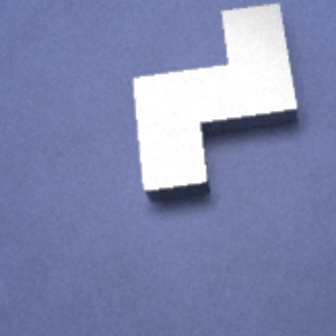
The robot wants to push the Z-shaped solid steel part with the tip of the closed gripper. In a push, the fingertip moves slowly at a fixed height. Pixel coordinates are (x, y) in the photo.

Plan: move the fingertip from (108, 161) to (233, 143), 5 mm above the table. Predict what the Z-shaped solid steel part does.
It slides, and turns counterclockwise by about 30° (seen from above).
